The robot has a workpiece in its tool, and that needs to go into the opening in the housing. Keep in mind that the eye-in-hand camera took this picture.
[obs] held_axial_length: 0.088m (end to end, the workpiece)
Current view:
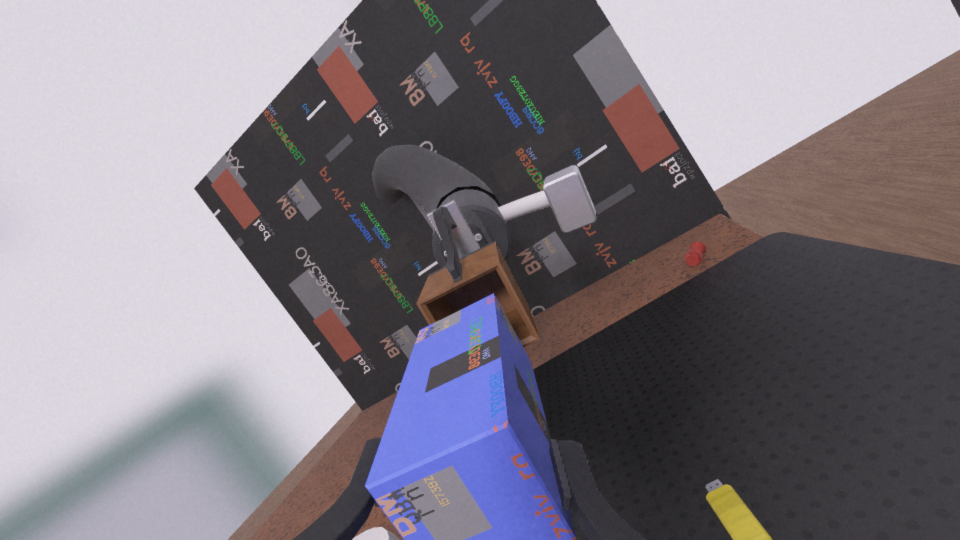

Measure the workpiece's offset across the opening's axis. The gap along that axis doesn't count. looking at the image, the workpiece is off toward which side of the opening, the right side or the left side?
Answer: the left side
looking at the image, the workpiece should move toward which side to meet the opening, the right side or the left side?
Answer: the right side
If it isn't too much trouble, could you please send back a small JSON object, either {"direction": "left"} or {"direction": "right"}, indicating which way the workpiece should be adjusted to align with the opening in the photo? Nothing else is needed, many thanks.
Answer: {"direction": "right"}
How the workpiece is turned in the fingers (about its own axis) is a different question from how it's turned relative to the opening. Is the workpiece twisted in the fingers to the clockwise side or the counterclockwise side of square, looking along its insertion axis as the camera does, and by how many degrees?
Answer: the counterclockwise side, 29 degrees
